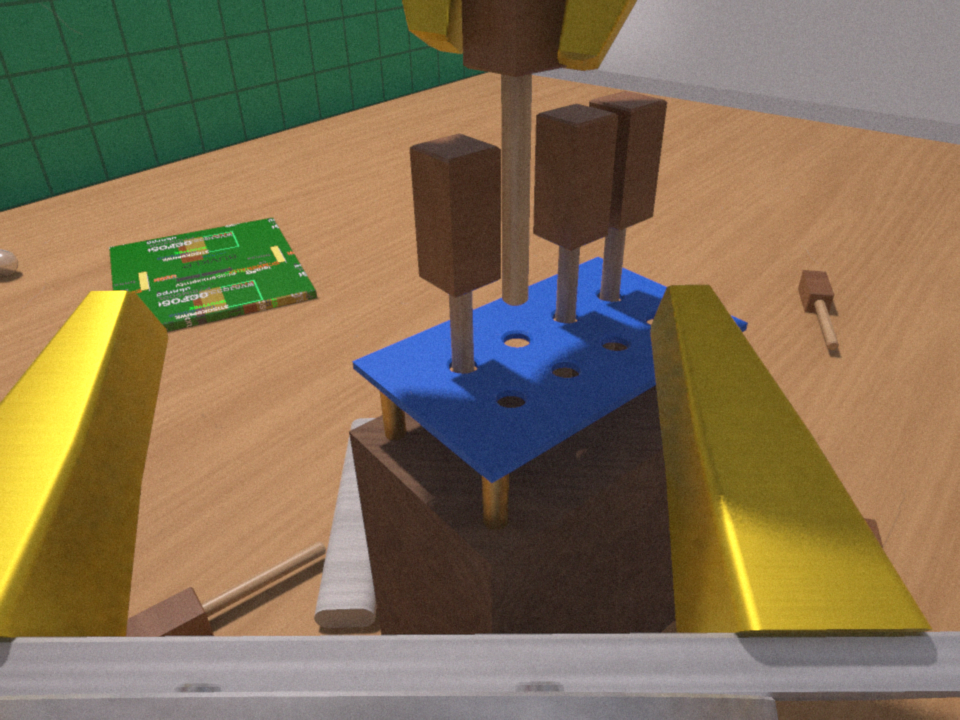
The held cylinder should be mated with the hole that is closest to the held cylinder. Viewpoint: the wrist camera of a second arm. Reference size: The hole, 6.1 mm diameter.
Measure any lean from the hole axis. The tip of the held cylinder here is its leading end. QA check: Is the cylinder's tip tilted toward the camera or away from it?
The tip is tilted 2° toward the camera.
